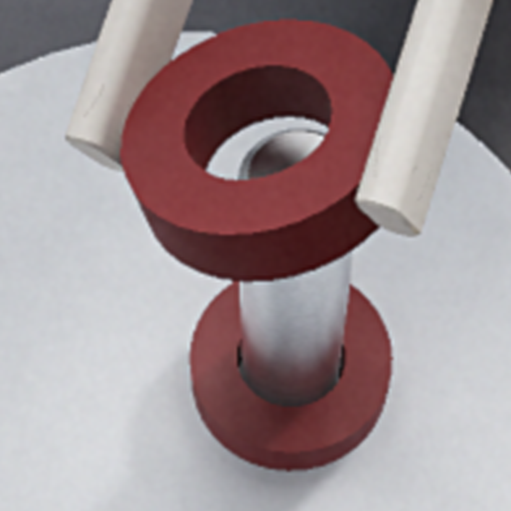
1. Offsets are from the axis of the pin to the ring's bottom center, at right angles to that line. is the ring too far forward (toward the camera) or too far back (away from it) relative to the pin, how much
too far forward, 4.1 mm
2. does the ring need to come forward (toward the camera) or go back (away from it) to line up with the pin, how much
back, 4.1 mm
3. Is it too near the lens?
Yes
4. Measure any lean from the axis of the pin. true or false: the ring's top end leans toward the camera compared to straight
false
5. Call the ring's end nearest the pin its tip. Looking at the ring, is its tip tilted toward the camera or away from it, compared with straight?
toward
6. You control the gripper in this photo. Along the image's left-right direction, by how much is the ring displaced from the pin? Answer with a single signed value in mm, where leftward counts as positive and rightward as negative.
+2.2 mm
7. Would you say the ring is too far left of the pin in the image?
Yes
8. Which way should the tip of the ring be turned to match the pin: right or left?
Left
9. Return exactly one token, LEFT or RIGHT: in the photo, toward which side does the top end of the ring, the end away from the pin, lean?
LEFT
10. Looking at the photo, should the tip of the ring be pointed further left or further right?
It should be pointed further left.
